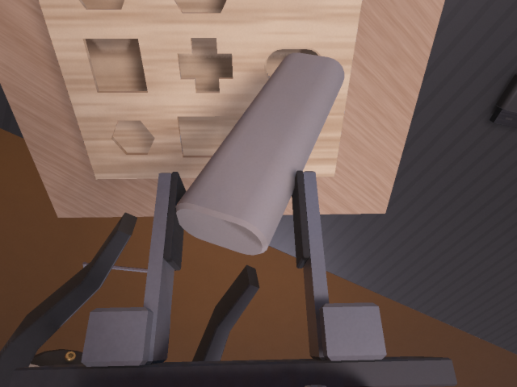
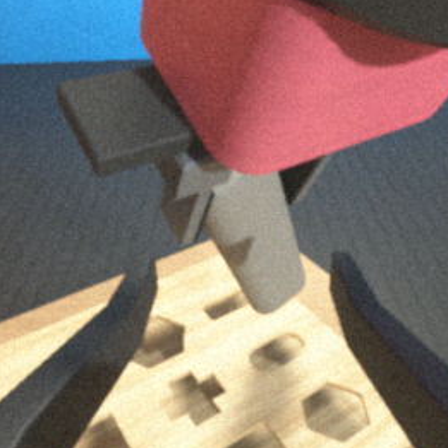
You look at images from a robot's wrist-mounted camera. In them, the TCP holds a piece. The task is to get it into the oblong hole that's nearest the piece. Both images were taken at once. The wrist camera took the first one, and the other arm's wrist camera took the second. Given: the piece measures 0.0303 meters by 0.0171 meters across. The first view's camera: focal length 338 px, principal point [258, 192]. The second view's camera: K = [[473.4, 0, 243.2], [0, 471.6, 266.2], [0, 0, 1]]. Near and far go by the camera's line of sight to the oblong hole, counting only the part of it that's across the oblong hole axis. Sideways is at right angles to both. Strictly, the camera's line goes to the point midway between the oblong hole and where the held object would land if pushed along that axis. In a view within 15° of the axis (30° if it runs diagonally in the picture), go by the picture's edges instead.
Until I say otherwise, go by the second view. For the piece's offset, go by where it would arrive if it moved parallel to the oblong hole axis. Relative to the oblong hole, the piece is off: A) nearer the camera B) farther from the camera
B
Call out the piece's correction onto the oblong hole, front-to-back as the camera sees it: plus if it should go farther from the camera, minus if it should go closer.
-7.9 mm
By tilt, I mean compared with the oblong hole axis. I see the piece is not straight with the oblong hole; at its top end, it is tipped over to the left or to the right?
It is tipped to the left.
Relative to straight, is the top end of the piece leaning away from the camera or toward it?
It leans 26 degrees toward the camera.
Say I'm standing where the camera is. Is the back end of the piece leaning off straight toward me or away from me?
Toward
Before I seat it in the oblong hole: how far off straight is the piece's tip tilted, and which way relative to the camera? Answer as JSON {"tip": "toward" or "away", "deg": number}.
{"tip": "away", "deg": 26}
